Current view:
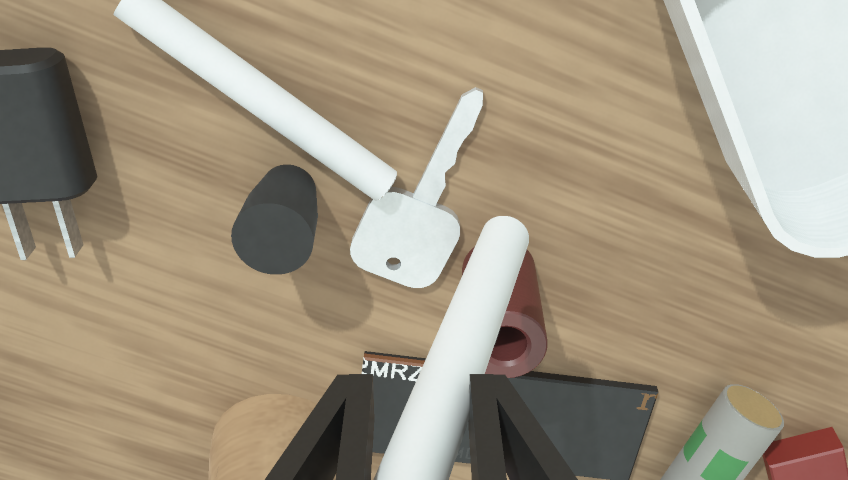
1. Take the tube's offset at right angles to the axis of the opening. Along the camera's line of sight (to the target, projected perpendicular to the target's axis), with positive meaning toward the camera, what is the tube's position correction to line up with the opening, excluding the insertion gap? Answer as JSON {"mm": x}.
{"mm": -42.6}

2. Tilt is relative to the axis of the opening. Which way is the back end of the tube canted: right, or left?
It's canted left.

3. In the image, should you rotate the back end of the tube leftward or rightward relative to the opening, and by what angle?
Rightward, 13.9°

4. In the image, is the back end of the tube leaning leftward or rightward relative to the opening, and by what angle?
Leftward, 13.9°
